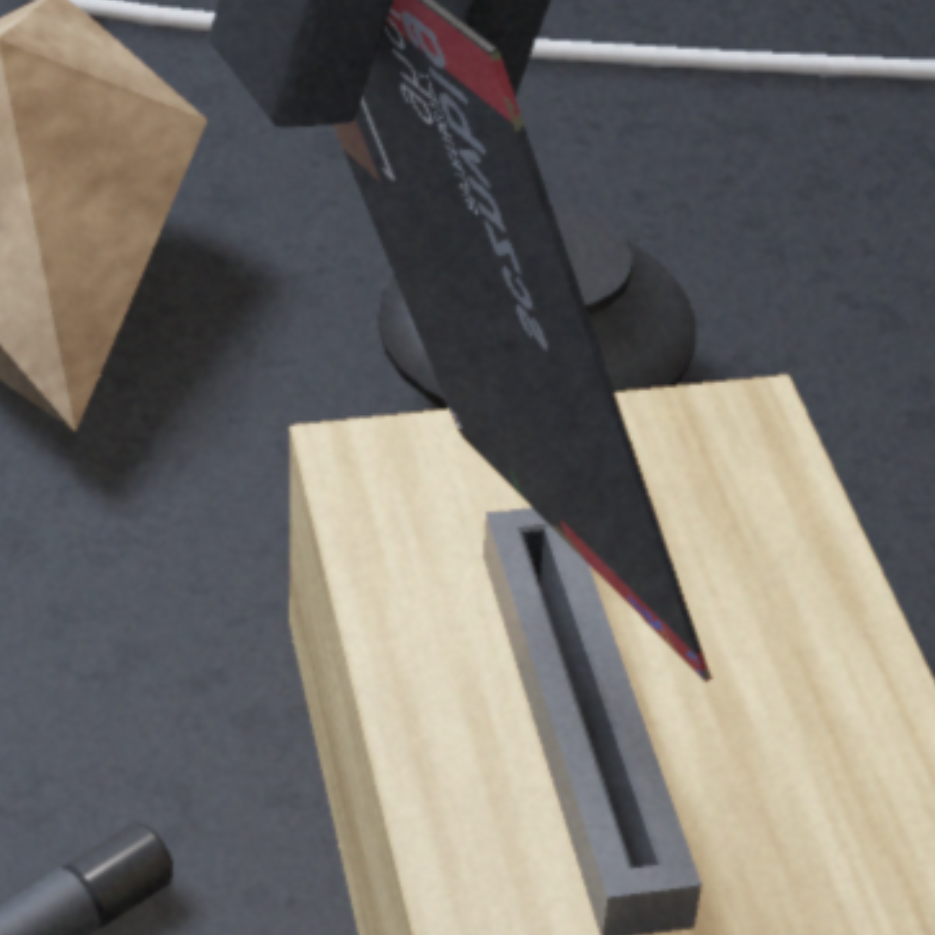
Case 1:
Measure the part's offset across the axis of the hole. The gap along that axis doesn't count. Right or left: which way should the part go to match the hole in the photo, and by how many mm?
Right, 2.7 mm
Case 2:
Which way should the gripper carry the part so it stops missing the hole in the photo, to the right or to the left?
It should carry it to the right.
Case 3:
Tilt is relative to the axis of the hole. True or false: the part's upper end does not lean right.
true
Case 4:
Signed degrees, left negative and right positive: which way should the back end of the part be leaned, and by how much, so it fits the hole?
+18°
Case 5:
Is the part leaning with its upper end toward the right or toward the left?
Its upper end is leaning toward the left.
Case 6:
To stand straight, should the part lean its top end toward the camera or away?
away
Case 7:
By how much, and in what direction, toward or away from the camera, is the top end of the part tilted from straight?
6° toward the camera
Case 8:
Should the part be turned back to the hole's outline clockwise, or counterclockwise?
clockwise
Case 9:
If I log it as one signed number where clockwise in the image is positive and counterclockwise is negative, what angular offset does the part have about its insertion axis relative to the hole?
-19°
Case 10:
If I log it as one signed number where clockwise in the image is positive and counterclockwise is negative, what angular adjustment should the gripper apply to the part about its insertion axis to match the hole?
19°
